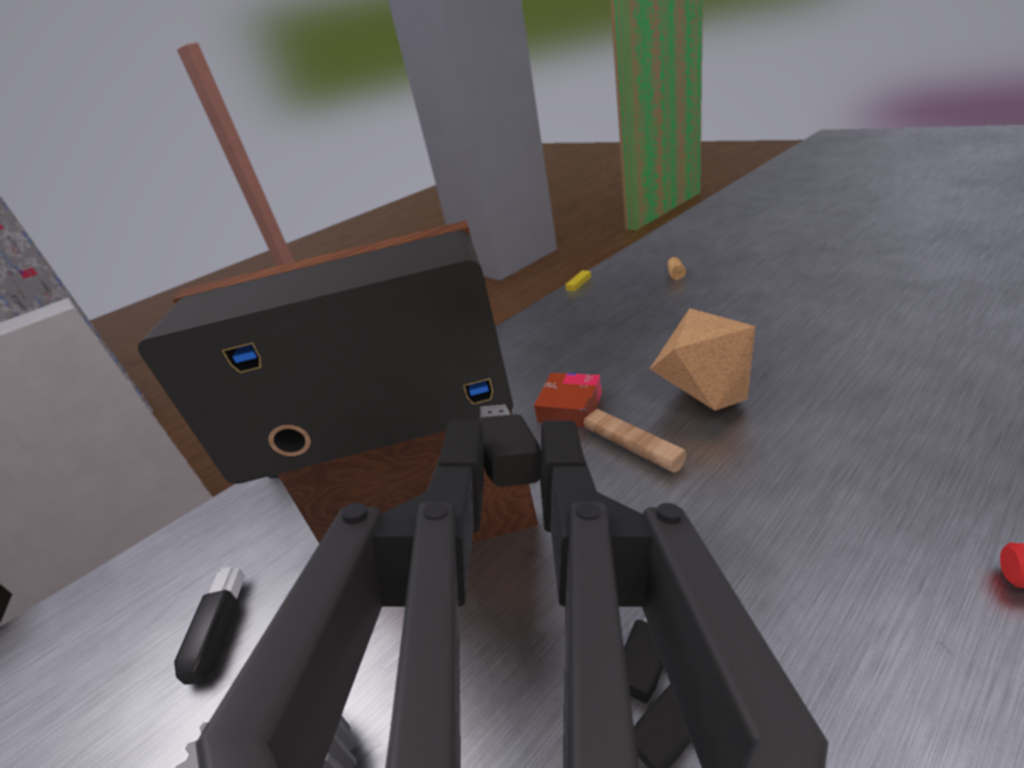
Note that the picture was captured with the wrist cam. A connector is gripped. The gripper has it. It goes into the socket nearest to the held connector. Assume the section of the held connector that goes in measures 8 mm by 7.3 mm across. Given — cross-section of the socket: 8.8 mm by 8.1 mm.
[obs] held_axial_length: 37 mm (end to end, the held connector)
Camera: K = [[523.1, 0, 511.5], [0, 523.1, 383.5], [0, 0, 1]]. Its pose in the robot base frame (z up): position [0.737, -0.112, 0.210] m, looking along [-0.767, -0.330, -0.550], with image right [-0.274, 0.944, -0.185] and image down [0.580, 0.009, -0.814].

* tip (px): x=492, y=415
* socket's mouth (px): x=479, y=391
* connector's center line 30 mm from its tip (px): x=511, y=457
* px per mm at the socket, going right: 2.9
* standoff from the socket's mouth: 18 mm
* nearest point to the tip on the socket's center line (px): x=486, y=422
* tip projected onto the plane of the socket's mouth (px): x=485, y=385

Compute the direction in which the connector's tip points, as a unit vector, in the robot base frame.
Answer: [-0.84, -0.50, -0.22]

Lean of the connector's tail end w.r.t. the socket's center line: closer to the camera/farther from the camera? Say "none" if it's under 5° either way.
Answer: closer

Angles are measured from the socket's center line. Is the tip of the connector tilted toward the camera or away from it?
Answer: away

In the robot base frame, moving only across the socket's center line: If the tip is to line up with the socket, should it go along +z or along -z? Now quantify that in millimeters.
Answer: -z, 2 mm

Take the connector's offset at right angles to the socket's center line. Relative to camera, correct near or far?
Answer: Far

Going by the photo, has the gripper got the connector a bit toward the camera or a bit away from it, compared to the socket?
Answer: A bit toward the camera, 2 mm.

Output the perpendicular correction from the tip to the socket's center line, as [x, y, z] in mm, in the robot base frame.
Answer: [1.1, -2.3, -1.8]

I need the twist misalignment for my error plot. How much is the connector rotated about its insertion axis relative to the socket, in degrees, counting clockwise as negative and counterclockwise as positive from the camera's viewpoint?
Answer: -13°

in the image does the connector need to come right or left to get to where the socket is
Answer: left

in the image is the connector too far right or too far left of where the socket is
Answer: too far right

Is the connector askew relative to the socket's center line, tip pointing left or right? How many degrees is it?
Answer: left, 4°

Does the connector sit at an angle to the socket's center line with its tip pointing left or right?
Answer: left
